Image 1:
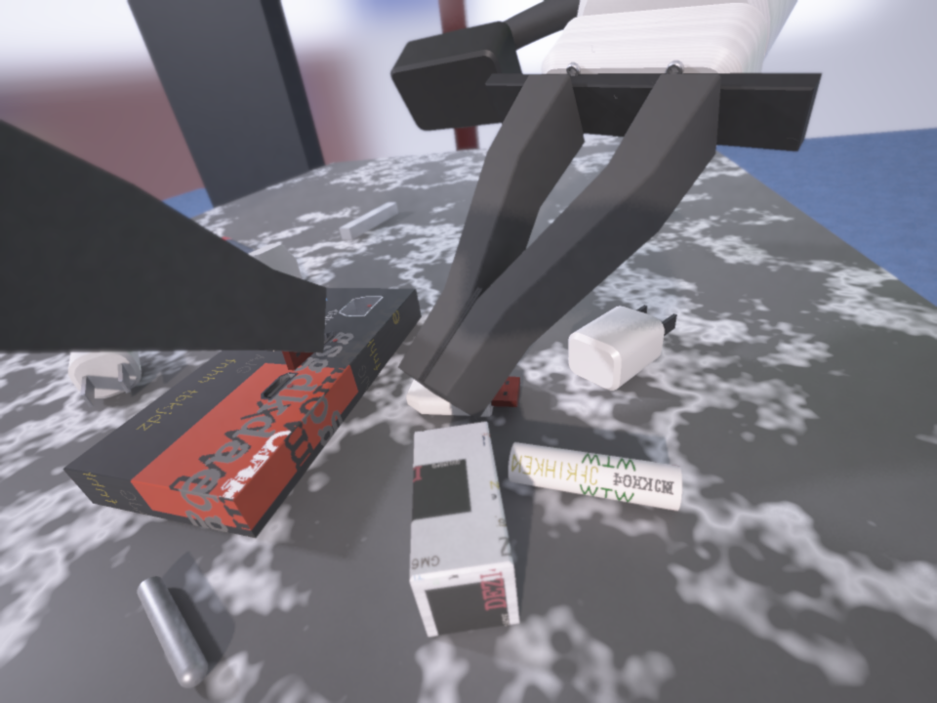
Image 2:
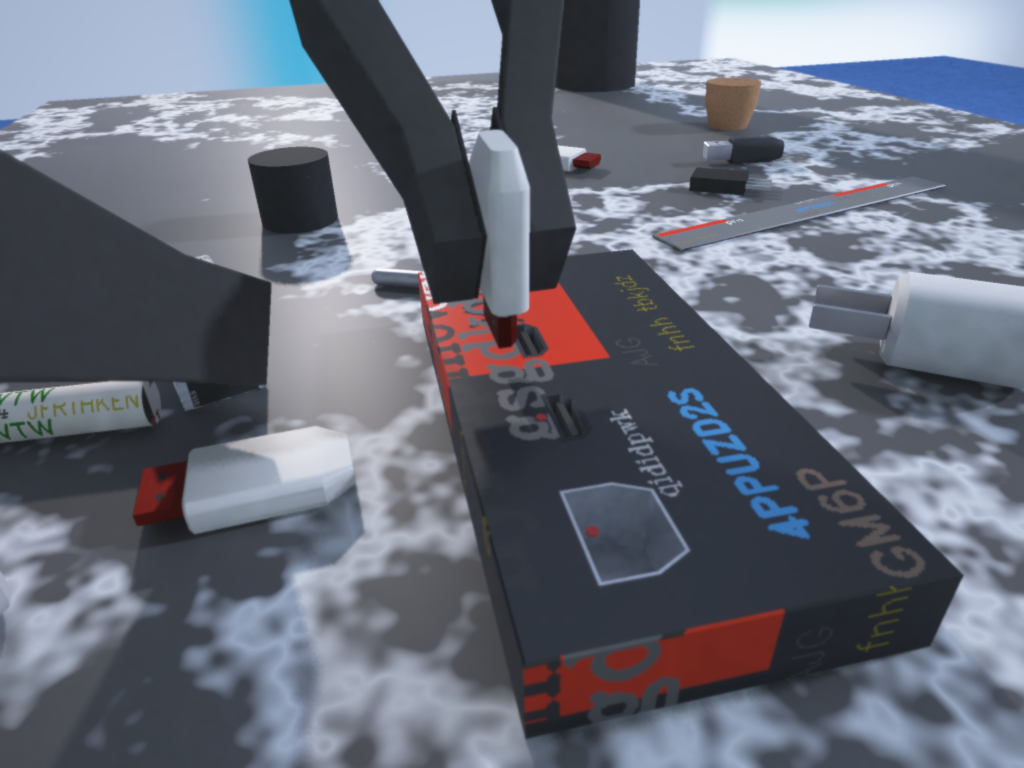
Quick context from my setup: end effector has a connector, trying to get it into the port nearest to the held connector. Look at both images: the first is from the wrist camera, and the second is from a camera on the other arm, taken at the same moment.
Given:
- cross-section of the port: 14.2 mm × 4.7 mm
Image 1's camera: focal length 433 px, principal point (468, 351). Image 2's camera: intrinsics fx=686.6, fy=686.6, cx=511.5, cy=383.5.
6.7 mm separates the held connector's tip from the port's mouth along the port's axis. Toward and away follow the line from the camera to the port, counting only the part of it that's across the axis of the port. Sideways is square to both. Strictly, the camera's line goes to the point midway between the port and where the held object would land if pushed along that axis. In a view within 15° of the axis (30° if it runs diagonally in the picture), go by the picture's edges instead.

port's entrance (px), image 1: (277, 385)
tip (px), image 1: (301, 360)
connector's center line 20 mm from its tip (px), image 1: (284, 308)
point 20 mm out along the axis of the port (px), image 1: (256, 337)
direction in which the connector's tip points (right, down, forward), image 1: [0.10, 0.87, 0.48]
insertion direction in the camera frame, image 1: [0.11, 0.84, 0.53]
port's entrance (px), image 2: (528, 339)
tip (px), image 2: (501, 330)
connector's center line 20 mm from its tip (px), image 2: (499, 243)
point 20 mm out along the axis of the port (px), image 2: (528, 257)
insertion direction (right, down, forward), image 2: [0.02, 0.84, 0.53]
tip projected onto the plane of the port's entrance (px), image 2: (502, 358)
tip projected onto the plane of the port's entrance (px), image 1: (307, 375)

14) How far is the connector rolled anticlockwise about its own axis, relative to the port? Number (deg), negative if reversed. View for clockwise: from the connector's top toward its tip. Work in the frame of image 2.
1.9

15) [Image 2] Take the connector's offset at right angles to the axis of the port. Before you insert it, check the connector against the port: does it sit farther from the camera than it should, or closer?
Closer

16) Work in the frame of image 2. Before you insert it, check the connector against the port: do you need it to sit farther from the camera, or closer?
Farther

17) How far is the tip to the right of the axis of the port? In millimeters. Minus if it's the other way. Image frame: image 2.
-6.1

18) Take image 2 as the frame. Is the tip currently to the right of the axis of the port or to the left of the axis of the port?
left

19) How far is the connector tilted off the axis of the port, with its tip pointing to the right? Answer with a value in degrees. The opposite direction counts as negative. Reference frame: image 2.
-0.8

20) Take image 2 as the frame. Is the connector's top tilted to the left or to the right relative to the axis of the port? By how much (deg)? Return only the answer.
0.8° right

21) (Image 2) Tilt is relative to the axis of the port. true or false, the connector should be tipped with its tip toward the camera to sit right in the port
true

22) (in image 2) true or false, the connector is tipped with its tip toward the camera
false

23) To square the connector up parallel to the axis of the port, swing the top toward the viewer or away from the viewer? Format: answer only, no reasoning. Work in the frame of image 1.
toward

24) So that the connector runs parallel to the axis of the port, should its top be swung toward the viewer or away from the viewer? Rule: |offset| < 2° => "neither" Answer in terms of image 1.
toward
